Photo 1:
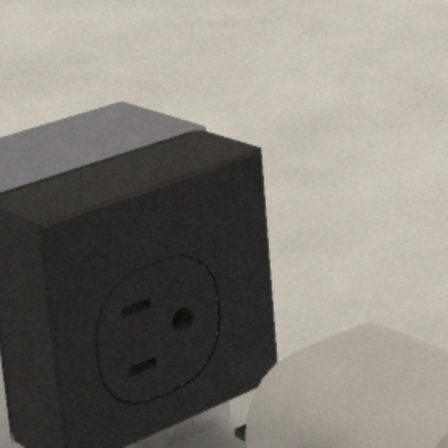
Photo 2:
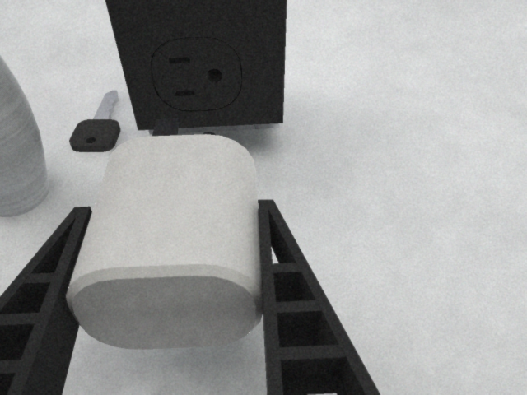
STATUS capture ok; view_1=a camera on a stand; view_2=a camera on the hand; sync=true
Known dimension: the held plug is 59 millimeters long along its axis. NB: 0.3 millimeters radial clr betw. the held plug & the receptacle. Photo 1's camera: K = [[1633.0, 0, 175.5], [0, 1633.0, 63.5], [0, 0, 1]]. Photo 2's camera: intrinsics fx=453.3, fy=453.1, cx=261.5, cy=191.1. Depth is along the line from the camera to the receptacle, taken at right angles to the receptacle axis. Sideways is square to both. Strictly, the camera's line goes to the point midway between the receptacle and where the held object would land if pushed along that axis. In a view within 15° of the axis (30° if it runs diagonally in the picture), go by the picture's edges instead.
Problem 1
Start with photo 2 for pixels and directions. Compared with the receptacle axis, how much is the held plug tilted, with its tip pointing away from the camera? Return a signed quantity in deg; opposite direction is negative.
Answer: 1
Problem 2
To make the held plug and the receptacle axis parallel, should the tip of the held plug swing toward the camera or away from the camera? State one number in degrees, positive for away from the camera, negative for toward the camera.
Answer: -1
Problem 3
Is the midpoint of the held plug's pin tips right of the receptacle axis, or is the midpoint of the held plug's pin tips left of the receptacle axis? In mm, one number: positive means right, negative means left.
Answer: -1.4
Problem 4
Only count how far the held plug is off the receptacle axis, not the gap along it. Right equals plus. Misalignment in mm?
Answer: -1.4 mm
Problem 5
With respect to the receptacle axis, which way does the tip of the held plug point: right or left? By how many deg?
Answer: Right, 2°
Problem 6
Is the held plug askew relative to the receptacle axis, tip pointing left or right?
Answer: Right
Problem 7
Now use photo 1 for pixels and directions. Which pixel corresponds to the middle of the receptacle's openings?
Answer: (159, 329)
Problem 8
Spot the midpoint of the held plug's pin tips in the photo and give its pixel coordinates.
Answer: (265, 384)
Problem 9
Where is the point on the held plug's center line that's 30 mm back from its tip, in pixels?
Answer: (378, 437)
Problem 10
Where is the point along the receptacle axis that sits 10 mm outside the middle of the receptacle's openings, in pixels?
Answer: (190, 344)
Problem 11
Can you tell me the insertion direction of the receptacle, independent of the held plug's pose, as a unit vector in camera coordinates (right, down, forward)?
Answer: [-0.61, -0.16, 0.78]
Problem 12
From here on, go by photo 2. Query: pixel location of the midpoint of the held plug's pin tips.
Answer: (188, 137)
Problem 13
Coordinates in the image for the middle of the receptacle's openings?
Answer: (197, 76)
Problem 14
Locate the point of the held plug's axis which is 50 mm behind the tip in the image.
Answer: (171, 280)
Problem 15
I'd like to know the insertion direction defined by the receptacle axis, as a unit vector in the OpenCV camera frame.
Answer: [-0.07, -0.70, 0.71]
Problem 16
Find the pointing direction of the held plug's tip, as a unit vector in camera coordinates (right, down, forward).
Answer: [-0.04, -0.69, 0.73]
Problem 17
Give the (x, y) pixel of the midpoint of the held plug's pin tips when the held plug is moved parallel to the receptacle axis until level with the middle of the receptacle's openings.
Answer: (193, 76)
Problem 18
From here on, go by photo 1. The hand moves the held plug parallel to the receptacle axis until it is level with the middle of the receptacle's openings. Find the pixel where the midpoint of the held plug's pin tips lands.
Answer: (154, 331)
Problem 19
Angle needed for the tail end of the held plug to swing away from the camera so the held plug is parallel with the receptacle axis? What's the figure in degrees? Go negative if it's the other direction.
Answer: 2
